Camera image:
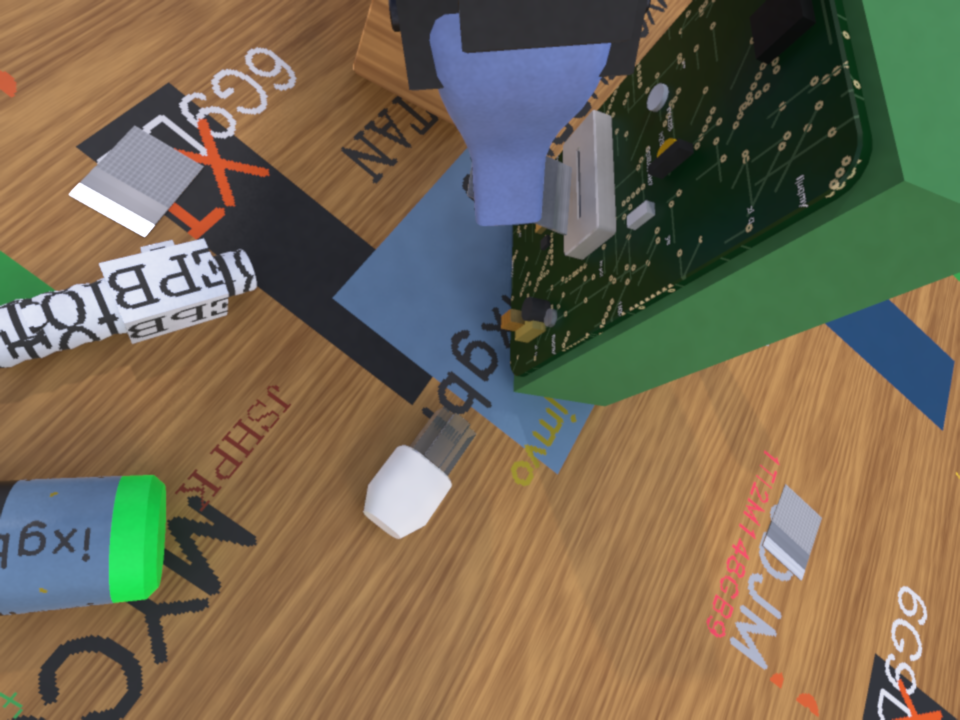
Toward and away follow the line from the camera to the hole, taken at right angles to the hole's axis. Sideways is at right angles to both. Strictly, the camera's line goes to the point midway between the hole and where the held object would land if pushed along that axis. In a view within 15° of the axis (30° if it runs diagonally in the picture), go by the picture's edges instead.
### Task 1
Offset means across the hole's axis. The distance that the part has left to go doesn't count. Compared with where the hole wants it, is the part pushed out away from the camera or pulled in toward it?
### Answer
Pulled in
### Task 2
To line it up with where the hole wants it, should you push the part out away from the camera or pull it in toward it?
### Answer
Push out
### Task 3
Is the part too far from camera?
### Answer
No
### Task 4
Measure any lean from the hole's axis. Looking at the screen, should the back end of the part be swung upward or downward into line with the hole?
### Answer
downward
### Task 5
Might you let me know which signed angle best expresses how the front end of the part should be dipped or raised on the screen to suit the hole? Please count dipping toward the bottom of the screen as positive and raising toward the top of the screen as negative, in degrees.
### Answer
-6°
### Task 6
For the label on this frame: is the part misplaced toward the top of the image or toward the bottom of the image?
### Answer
Bottom
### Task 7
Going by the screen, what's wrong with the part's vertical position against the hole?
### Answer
It's low
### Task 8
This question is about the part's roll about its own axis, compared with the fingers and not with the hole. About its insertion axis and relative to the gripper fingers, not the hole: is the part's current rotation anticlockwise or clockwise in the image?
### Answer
clockwise
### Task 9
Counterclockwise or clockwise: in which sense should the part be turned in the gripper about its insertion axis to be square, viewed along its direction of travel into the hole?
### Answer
Counterclockwise
